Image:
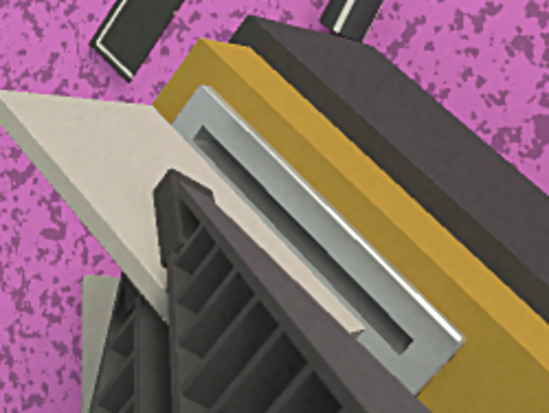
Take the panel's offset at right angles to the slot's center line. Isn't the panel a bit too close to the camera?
No
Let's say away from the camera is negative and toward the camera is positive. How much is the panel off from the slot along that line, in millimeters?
-1.3 mm
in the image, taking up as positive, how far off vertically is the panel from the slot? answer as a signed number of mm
+3.9 mm
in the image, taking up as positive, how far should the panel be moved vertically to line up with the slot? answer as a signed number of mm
-3.9 mm
